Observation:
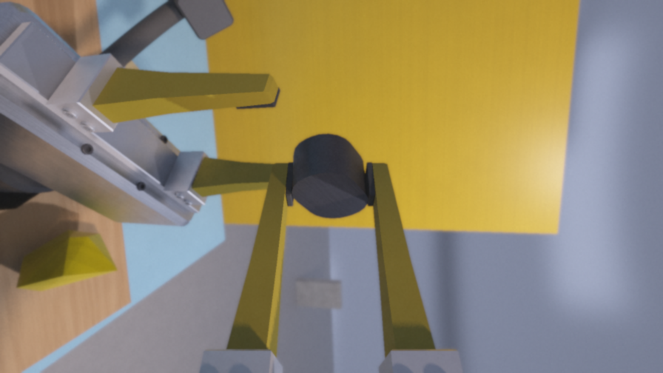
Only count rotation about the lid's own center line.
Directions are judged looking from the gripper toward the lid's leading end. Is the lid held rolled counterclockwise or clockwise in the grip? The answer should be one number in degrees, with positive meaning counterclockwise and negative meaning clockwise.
+30

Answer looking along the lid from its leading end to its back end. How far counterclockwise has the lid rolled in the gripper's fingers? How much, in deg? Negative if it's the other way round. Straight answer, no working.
-30

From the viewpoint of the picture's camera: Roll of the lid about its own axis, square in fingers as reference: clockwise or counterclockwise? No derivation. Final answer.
Counterclockwise

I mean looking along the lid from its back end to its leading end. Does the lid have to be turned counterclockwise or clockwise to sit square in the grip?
Clockwise
